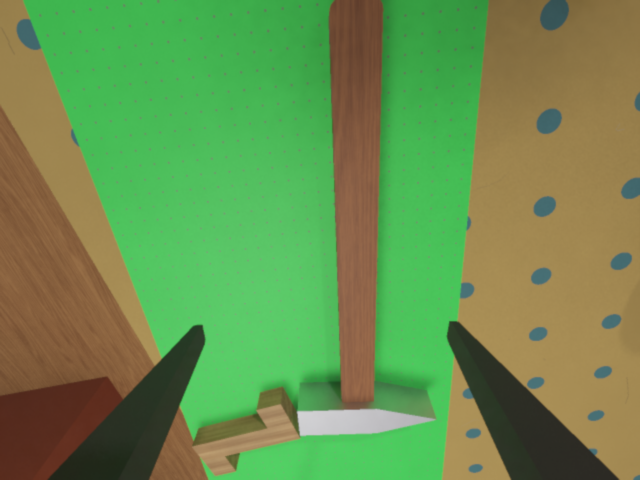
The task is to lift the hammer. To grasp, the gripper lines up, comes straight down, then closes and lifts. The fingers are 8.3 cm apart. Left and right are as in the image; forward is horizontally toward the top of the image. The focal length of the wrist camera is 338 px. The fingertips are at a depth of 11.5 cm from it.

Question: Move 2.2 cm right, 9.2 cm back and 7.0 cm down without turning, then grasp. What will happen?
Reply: The fingers miss it, and close on air.

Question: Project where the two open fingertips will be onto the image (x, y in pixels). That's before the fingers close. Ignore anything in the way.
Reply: (292, 372) and (421, 370)

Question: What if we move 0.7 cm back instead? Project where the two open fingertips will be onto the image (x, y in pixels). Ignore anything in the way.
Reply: (207, 348) and (444, 345)

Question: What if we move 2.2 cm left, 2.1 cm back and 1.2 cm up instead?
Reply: (137, 405) and (384, 402)

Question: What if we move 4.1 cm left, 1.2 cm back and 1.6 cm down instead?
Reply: (118, 329) and (325, 326)

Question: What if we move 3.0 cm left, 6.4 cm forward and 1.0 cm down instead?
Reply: (78, 132) and (366, 126)
